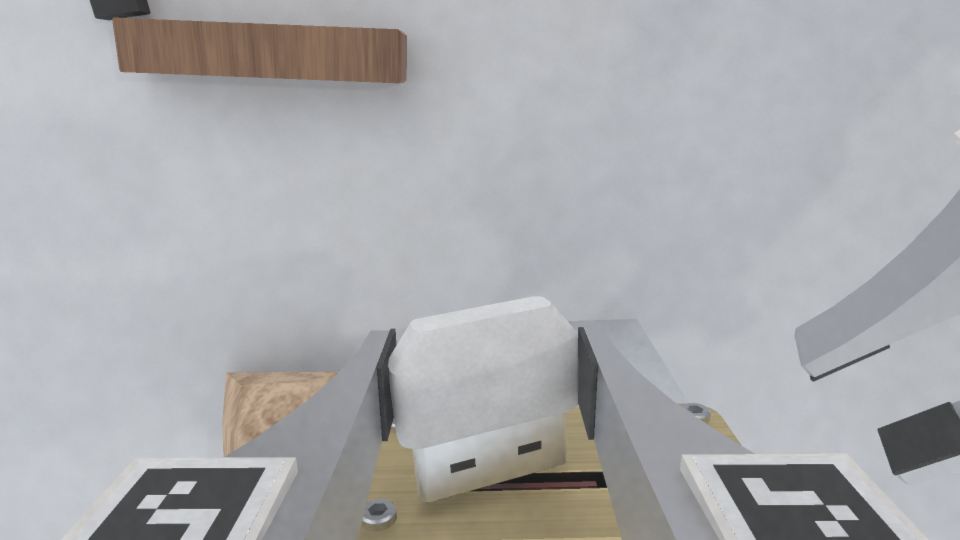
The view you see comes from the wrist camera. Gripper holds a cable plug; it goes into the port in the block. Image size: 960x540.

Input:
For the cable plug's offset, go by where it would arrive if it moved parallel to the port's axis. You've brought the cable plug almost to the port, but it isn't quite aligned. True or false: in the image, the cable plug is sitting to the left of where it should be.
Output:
True

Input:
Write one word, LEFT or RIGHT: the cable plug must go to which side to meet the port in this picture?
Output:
RIGHT

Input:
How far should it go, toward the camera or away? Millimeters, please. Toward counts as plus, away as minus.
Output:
-1 mm

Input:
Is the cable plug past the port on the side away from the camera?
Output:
No

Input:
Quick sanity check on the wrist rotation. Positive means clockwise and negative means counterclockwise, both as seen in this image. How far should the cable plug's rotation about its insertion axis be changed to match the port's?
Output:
19.3°

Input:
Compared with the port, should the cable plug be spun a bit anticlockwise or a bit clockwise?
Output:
clockwise

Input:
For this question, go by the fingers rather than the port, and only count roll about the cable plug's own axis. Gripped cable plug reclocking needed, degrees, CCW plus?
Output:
-19.2°

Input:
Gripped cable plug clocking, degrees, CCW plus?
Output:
+19.2°

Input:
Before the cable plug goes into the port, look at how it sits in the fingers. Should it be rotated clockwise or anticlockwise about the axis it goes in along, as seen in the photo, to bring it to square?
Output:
It should be rotated clockwise.

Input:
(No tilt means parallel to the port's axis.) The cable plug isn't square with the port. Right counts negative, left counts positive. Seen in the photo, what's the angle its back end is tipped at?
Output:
2.1°

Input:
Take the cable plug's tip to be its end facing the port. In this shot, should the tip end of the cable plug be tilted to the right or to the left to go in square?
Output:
It should be tilted to the left.

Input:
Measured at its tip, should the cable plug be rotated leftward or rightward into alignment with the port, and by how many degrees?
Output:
Leftward, 2.1°
